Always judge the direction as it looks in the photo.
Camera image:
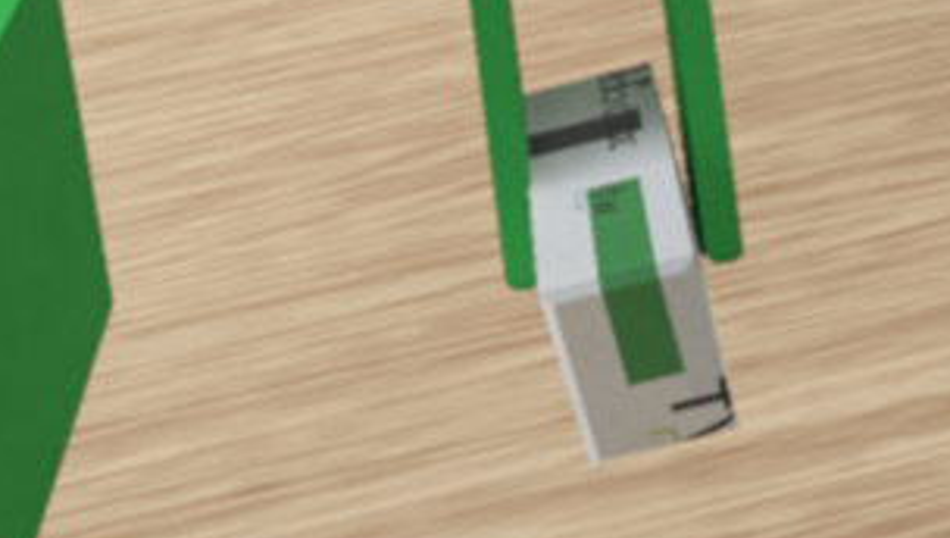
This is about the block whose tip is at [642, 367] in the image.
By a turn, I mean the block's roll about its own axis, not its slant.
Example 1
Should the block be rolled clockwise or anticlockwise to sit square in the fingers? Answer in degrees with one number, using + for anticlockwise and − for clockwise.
-8
